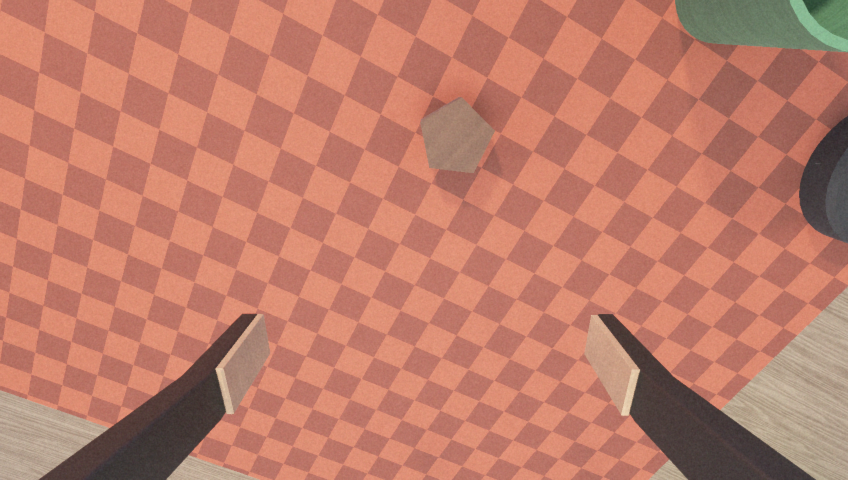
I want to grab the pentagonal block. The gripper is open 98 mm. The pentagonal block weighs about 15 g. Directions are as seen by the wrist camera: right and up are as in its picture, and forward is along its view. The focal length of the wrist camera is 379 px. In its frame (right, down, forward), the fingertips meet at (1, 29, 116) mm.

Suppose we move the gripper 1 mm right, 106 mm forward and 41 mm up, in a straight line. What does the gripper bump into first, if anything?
Nothing
